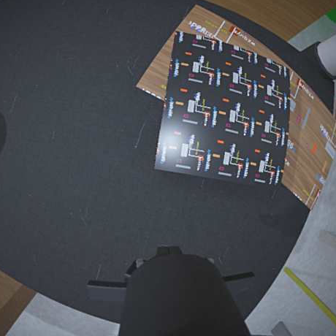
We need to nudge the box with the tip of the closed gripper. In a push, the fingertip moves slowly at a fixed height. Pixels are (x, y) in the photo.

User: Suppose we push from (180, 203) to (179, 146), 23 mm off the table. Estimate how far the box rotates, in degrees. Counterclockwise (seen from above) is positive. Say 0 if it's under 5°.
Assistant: -11

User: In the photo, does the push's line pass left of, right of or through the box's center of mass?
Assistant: Left of it

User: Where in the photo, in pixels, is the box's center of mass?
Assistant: (227, 111)

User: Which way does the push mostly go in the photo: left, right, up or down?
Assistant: up
